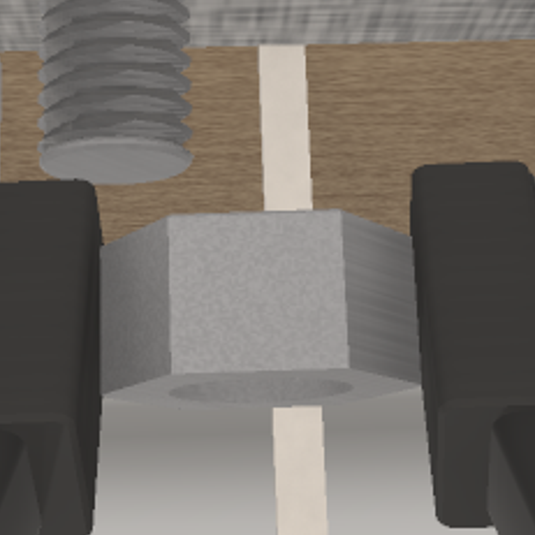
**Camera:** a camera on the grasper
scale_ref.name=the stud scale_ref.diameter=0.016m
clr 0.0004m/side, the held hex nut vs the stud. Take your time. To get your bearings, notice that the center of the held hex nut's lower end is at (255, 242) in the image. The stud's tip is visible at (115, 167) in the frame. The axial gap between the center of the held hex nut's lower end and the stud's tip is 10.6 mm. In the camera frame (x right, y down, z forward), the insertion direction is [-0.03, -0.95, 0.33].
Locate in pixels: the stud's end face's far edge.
(118, 184)
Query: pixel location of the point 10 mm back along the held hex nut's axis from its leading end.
(259, 350)
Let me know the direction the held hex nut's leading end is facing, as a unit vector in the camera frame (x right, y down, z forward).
[-0.03, -0.94, 0.33]
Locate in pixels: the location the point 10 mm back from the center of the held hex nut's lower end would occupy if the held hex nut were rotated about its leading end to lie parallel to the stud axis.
(259, 350)
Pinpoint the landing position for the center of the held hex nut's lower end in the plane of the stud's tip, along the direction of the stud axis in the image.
(251, 131)
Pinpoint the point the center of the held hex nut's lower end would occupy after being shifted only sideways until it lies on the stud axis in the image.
(116, 271)
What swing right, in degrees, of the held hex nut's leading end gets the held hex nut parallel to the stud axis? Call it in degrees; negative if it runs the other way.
0
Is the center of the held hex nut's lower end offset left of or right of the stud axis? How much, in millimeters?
Right, 13.4 mm
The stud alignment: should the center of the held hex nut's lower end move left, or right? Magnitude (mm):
Left, 13.4 mm
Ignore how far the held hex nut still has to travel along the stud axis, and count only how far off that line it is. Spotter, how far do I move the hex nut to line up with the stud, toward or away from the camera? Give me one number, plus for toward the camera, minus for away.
-12.3 mm
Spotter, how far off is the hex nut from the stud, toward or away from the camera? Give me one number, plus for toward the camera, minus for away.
+12.3 mm
